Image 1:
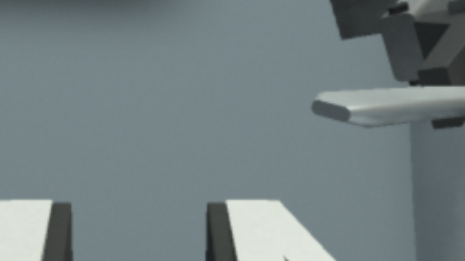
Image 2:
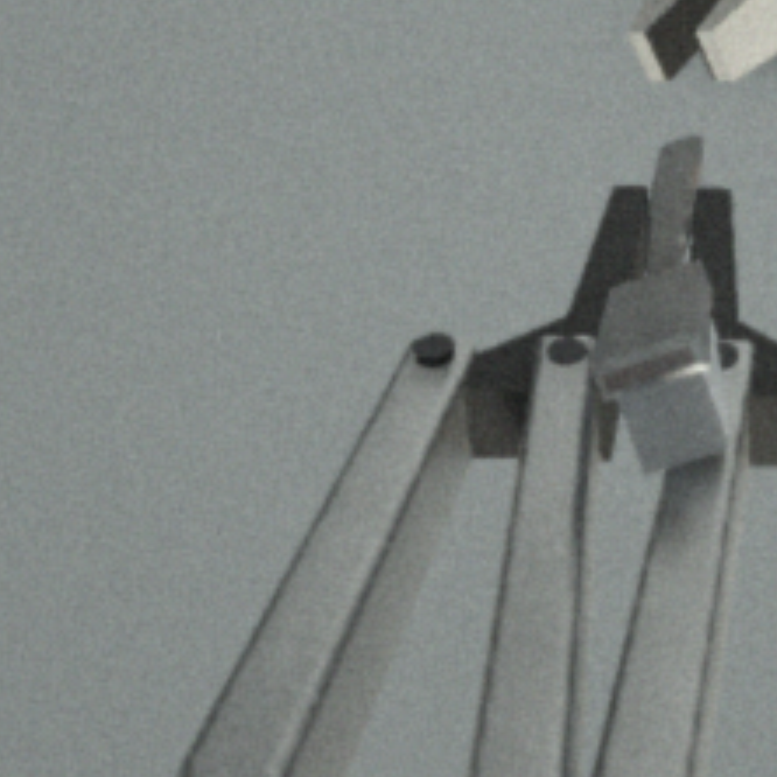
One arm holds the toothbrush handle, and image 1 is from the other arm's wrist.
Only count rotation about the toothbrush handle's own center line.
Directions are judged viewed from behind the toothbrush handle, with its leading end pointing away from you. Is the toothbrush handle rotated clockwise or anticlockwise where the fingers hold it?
anticlockwise
